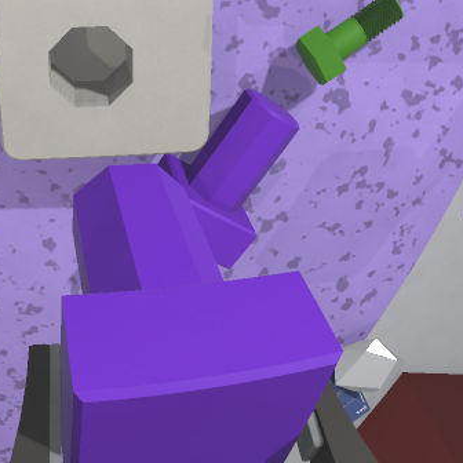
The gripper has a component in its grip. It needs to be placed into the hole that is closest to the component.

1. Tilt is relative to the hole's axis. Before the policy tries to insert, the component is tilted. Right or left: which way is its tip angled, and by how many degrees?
Left, 4 degrees
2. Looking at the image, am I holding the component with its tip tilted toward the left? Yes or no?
Yes
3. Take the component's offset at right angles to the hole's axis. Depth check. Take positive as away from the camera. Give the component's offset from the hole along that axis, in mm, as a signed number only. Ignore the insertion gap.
+7.1
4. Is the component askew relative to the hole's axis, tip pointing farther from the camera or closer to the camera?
Closer
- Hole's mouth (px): (90, 67)
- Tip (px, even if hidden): (127, 206)
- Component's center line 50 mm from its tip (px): (186, 414)
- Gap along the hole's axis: 69.6 mm
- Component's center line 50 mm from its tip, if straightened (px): (159, 395)
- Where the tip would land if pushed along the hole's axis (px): (105, 87)
